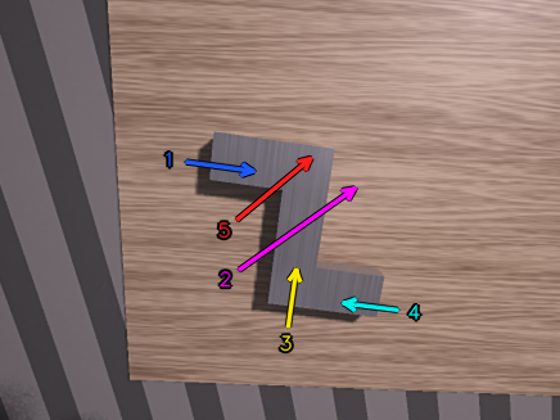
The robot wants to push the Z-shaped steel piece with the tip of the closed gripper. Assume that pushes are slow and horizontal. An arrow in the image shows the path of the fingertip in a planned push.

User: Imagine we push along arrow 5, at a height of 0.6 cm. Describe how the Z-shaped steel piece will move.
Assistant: It slides, and turns clockwise by about 30° (seen from above).
